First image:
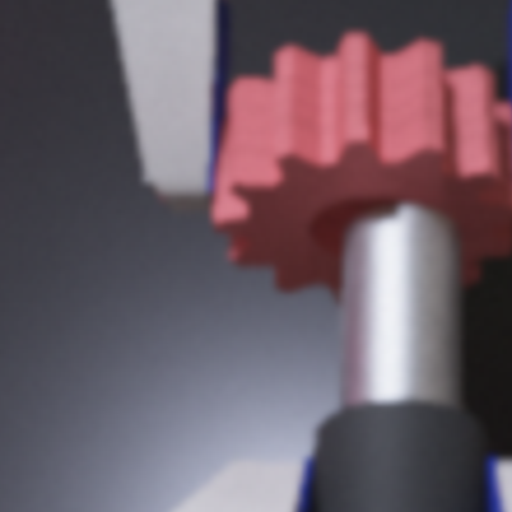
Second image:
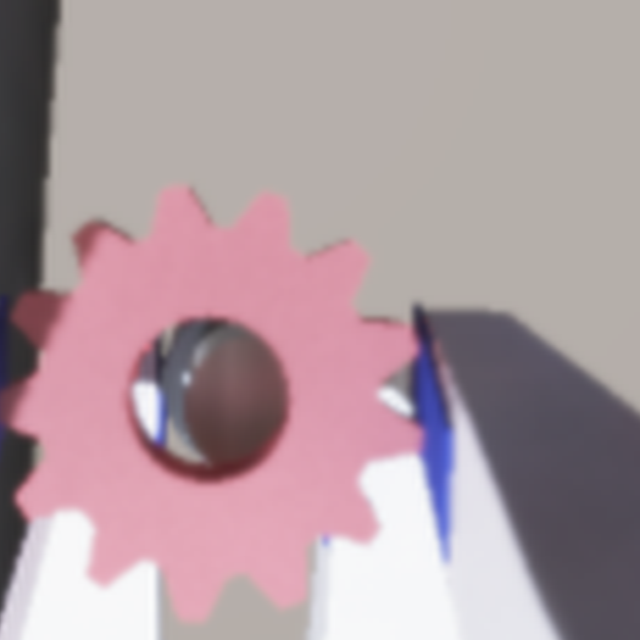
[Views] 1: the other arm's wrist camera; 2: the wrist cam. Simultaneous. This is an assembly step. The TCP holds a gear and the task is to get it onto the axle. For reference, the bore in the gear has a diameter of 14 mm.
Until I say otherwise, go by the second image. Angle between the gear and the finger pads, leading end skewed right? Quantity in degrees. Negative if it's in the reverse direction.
+1
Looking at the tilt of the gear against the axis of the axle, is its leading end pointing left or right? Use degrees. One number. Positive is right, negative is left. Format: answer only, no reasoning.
+1
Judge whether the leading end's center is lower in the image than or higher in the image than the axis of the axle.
Higher
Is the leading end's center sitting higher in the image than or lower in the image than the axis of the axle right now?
Higher
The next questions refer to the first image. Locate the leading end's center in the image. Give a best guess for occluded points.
(368, 229)
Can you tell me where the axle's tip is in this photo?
(402, 236)
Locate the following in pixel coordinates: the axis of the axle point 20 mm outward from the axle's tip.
(403, 96)
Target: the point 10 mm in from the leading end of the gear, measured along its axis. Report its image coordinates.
(368, 159)
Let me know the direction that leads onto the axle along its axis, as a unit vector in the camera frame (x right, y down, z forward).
[0.00, 0.84, -0.54]
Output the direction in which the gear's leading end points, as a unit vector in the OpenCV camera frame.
[0.02, 0.83, -0.56]
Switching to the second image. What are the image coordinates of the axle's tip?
(255, 408)
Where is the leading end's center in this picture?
(212, 386)
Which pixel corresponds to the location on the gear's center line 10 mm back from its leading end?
(209, 394)
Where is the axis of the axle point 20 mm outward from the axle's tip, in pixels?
(260, 434)
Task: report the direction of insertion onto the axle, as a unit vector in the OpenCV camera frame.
[0.02, 0.11, 0.99]
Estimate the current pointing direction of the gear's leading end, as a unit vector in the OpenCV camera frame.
[0.04, 0.13, 0.99]
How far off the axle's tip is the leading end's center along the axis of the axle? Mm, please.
2 mm
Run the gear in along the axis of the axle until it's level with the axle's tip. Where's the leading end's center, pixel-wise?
(212, 383)
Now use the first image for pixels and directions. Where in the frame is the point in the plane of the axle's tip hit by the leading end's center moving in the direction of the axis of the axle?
(368, 245)
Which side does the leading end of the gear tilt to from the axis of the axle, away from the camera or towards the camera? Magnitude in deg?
1 degree towards
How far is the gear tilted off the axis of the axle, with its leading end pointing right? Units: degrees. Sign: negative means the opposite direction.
+1
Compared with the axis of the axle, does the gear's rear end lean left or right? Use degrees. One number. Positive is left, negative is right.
+1
